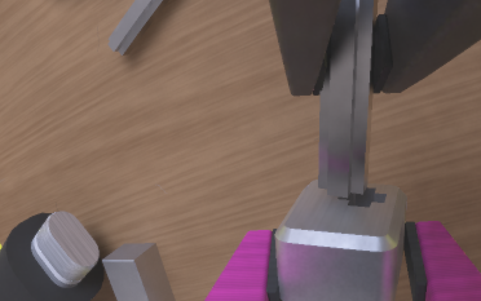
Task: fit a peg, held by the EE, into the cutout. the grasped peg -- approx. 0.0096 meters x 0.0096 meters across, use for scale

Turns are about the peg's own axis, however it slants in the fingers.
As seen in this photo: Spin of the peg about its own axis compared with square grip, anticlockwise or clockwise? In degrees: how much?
22 degrees clockwise
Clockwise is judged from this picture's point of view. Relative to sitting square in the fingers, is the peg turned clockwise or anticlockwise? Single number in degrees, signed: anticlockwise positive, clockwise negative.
-22
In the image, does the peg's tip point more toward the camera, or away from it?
Away
